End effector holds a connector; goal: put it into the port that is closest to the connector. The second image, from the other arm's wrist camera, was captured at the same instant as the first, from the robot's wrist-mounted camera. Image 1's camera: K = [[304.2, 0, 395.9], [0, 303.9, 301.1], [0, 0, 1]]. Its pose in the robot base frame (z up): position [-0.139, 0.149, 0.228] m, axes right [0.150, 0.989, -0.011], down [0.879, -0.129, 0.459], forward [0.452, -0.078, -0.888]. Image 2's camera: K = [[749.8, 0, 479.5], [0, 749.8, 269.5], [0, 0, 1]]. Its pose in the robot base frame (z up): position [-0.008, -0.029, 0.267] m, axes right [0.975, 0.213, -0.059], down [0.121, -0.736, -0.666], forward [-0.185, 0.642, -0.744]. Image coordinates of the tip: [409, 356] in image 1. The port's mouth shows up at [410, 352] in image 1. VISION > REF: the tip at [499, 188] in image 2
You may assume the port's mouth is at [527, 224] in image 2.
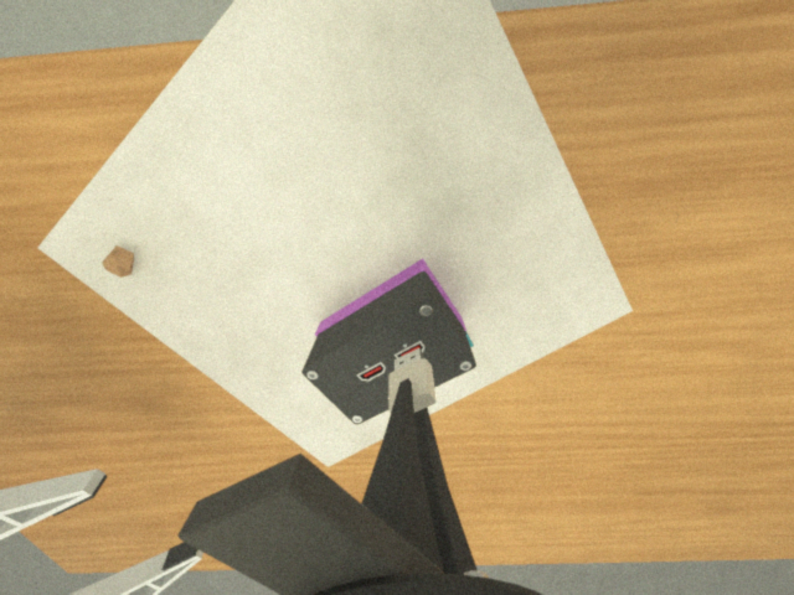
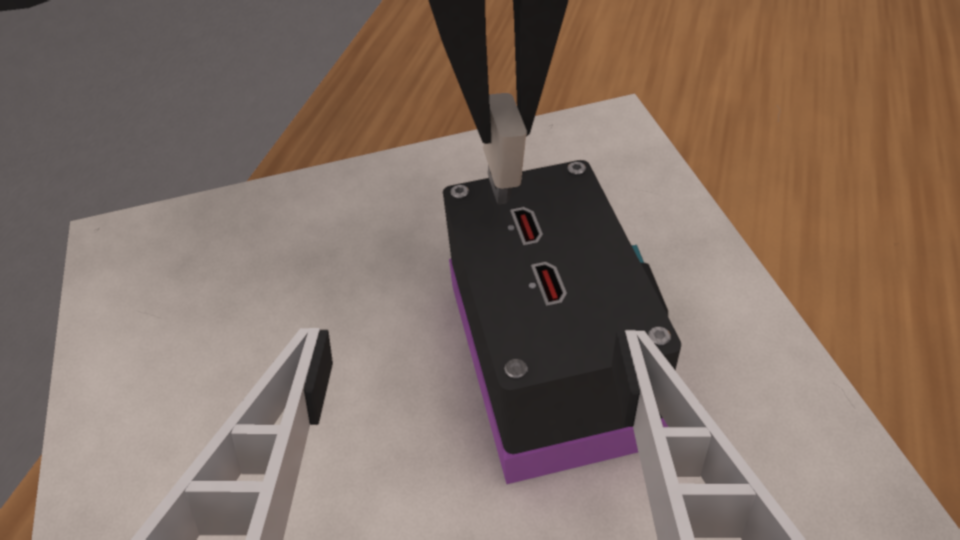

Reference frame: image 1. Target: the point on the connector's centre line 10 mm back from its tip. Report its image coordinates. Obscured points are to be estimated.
[410, 372]
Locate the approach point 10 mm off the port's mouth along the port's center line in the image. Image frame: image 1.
[411, 364]
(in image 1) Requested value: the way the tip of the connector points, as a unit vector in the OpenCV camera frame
[-0.01, -0.55, 0.83]
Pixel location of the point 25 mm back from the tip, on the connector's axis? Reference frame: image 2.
[505, 124]
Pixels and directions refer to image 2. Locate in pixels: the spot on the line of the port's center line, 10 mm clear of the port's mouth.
[527, 202]
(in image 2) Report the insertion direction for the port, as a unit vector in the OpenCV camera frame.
[0.06, 0.67, 0.74]
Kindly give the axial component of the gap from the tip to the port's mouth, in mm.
15 mm
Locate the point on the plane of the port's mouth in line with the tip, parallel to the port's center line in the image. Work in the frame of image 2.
[501, 222]
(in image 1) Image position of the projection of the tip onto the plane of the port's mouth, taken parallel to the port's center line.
[408, 339]
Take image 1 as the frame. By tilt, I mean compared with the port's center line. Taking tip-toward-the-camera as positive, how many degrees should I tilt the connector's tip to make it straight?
-6 degrees
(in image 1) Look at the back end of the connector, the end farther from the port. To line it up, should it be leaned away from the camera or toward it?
Toward it
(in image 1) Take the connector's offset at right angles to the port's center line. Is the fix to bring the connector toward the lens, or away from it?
Away from the lens, 9 mm.
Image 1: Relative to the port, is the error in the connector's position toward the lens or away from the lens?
Toward the lens
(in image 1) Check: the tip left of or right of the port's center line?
Left
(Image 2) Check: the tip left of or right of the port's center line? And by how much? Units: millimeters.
Left, 8 mm
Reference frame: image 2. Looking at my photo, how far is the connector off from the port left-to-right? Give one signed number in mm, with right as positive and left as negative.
-8 mm
